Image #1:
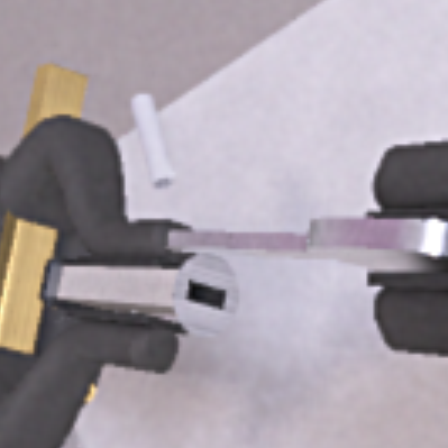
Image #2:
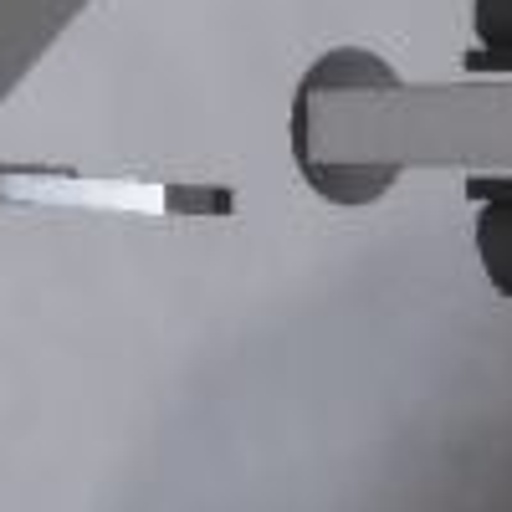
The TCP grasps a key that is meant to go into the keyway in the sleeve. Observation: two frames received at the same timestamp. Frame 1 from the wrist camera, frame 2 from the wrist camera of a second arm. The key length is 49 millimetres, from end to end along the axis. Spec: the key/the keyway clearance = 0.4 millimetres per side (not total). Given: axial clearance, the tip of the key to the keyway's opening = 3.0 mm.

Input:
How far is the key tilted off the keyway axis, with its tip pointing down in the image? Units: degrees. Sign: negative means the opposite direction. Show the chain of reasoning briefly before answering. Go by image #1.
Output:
Tip at (172, 242)
30 mm back along its center line: (348, 249)
If it were straight, that would be at (343, 241)
The difference has a component of 7.3 px down in the image
At about 8.63 px/mm, that's 7.3 / 8.63 = 0.8 mm
Its tail end leans asin(0.8 / 30) = 2° that way, so its tip points up in the image
=> -2

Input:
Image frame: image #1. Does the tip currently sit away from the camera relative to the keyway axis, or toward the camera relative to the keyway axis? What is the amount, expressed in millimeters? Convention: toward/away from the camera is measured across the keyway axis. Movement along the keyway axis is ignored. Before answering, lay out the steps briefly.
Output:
Image #1: tip at (172, 242), keyway at (206, 295)
Image #2: tip at (222, 201), keyway at (352, 126)
Let g be the gap along the axis, d the offset away from image #1's camera, and s the offset downward in image #1
s ≈ -7.5 mm
In image #1 it looks -4.9 mm out along the axis: 0.66 g + 0.75 d + 0.03 s = -4.9
In image #2 it looks 9.3 mm out along the axis: 0.7 g - 0.7 d - 0.14 s = 9.3
Solving: g = 3.0 mm, d = -8.8 mm
=> 8.8 mm toward

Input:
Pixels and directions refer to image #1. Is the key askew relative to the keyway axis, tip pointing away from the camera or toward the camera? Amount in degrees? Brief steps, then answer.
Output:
Tip at (172, 242)
30 mm back along its center line: (348, 249)
If it were straight, that would be at (343, 241)
The difference has a component of 5.2 px away from the camera
At about 6.41 px/mm, that's 5.2 / 6.41 = 0.8 mm
Its tail end leans asin(0.8 / 30) = 2° that way, so its tip points toward the camera
=> 2° toward

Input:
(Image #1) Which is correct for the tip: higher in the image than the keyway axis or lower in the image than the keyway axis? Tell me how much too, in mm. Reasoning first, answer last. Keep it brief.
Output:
Tip at (172, 242), keyway at (206, 295)
Gap along the axis ≈ 3.0 mm
Pushed straight in, it lands at (158, 242)
Its miss has a component of 51.6 px up in the image
Scale that way ≈ 6.88 px/mm
Offset = 51.6 / 6.88 = 7.5 mm
=> 7.5 mm higher
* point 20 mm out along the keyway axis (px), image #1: (312, 301)
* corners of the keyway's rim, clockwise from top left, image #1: (189, 279), (226, 290), (223, 310), (185, 299)
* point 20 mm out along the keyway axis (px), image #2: (181, 129)
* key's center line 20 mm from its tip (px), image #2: (72, 189)
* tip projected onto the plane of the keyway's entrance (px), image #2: (249, 202)

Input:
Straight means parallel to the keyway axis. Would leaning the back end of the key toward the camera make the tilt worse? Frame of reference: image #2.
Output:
No

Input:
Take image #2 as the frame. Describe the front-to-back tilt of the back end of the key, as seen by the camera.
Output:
Leaning away from the camera
